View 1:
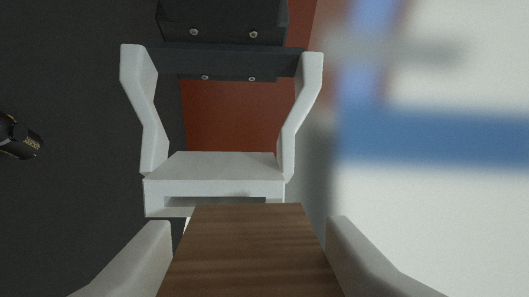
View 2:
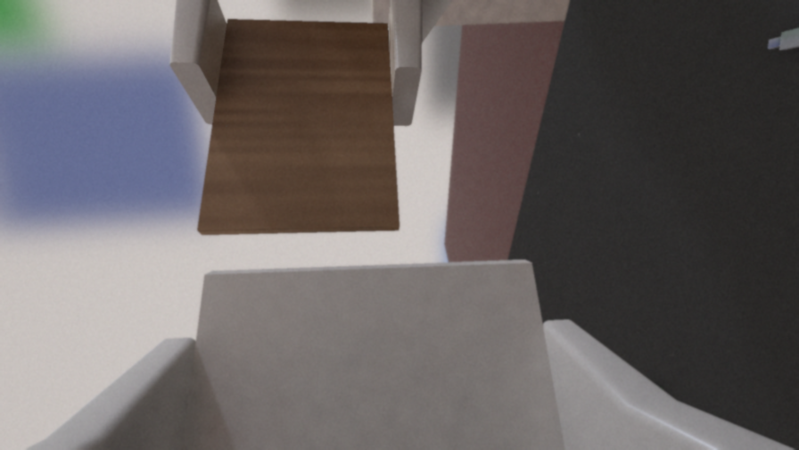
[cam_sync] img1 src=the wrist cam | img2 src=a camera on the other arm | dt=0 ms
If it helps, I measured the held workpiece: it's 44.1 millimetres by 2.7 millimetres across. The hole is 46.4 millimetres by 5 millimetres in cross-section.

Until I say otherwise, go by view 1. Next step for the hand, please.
Shift the held workpiece 15.0 mm left and 4.3 mm to the far side. Then push it straight in.
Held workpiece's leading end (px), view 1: (249, 206)
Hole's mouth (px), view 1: (215, 201)
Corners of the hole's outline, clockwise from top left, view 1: (163, 196), (265, 196), (265, 206), (164, 206)
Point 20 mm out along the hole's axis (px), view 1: (209, 222)
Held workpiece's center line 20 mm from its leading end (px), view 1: (249, 230)
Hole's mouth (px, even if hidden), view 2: (372, 276)
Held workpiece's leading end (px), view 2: (301, 231)
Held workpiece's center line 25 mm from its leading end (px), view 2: (305, 137)
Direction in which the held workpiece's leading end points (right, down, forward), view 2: [0.06, 0.93, -0.37]
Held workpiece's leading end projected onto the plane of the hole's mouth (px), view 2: (299, 276)
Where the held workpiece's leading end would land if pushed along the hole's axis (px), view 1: (248, 197)
